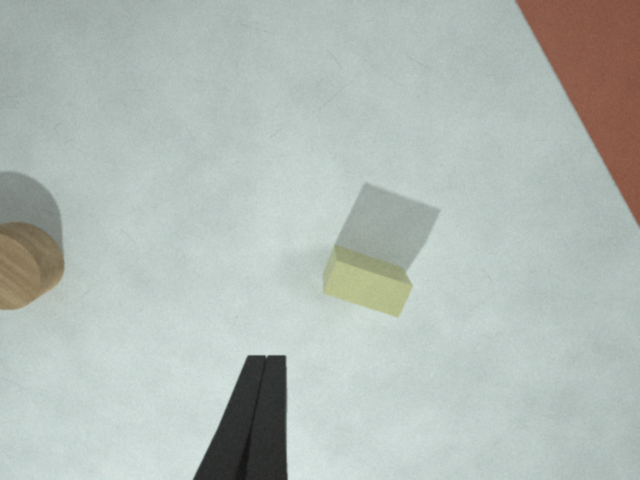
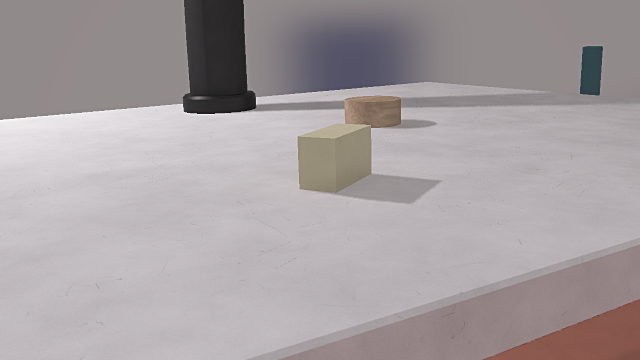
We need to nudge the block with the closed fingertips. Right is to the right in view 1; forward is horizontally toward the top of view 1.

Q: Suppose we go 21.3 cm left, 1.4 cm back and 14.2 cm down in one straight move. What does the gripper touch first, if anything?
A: The cylinder
